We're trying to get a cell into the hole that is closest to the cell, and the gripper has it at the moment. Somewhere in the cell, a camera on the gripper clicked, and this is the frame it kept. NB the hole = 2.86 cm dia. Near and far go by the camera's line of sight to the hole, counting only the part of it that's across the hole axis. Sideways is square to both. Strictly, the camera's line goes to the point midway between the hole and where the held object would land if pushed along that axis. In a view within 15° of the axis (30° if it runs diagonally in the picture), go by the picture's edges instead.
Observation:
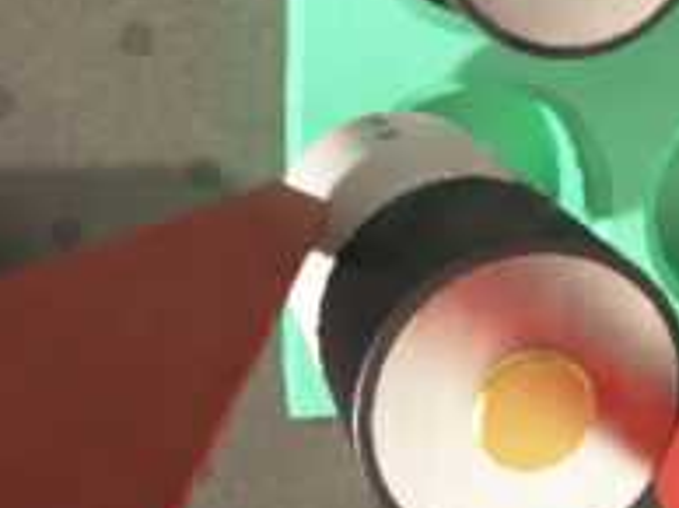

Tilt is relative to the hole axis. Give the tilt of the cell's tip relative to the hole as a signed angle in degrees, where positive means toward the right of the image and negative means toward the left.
-4°

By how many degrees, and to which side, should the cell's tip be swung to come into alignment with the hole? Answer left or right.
4 degrees, right

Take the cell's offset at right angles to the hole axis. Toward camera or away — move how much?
7 mm away from the camera.

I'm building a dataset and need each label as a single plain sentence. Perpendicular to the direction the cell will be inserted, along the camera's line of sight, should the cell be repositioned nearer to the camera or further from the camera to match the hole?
It should be repositioned further from the camera.

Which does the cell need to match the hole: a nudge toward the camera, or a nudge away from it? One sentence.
It needs a nudge away from the camera.

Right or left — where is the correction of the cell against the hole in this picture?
Right

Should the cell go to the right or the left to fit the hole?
It should go to the right.
